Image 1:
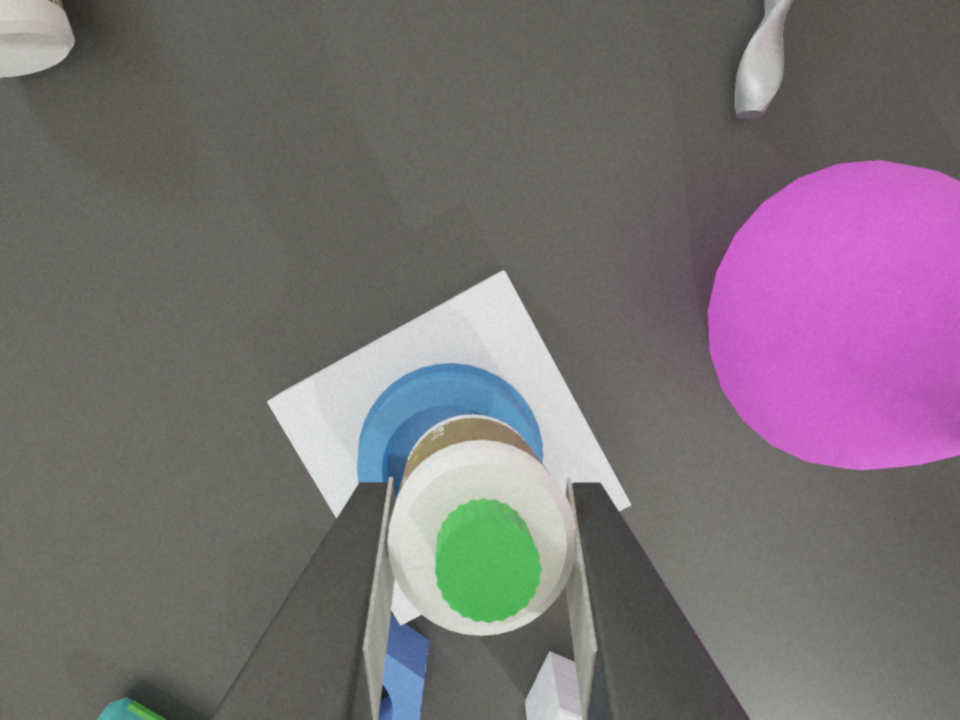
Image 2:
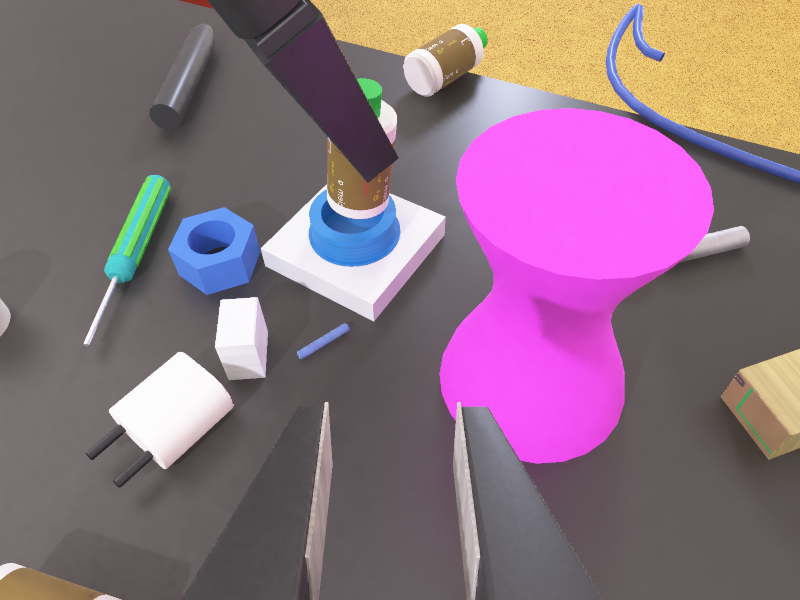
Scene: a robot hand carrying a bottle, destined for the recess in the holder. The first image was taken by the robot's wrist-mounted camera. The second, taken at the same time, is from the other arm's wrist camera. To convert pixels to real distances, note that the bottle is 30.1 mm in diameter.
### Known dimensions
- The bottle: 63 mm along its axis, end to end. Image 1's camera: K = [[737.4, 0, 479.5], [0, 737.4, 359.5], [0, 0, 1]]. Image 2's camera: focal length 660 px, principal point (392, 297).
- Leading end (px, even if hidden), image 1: (471, 480)
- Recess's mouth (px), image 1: (448, 470)
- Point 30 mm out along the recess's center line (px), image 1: (442, 512)
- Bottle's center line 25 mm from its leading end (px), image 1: (476, 506)
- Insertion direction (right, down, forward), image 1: [0.00, -0.13, 0.99]
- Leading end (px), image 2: (357, 200)
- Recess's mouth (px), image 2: (352, 211)
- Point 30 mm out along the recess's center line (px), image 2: (347, 164)
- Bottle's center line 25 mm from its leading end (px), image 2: (360, 160)
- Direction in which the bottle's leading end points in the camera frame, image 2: [-0.08, 0.62, 0.78]
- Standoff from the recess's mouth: 11.5 mm
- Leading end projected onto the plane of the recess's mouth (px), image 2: (359, 217)
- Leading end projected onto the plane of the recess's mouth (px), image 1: (471, 466)
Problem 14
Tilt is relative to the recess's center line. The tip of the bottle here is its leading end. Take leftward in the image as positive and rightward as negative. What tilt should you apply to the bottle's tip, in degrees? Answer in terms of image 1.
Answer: -2°
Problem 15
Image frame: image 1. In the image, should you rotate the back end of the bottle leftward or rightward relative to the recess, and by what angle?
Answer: Leftward, 2°
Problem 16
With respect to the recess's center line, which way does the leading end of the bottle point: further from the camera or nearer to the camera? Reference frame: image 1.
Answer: Further
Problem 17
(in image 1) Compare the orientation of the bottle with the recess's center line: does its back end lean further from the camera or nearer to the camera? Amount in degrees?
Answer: 6° nearer
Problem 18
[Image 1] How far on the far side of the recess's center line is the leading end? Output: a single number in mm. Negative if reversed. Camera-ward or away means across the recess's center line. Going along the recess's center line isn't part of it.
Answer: -1.7
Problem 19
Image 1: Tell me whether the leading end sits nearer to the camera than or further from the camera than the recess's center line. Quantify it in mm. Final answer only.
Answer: 1.7 mm nearer
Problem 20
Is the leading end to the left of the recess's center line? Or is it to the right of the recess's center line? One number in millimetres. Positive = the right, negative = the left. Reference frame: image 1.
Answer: +5.5
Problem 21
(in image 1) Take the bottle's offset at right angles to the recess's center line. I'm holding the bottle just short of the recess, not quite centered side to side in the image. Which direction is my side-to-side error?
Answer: Rightward.
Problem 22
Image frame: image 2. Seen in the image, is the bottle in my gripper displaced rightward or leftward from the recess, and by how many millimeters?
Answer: Rightward, 3.2 mm
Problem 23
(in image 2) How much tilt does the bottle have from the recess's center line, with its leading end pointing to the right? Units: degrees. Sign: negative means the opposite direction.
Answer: -6
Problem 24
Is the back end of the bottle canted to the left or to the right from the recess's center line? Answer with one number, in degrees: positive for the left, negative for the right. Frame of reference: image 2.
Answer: -6
